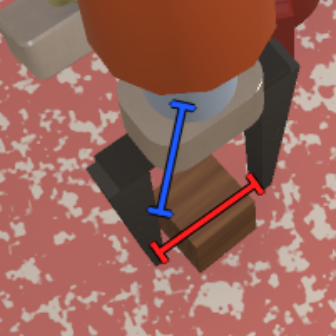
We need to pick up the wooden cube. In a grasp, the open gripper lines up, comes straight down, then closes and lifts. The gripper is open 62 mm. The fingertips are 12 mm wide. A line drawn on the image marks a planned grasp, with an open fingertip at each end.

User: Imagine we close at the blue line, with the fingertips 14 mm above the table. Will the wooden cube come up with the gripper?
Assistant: No
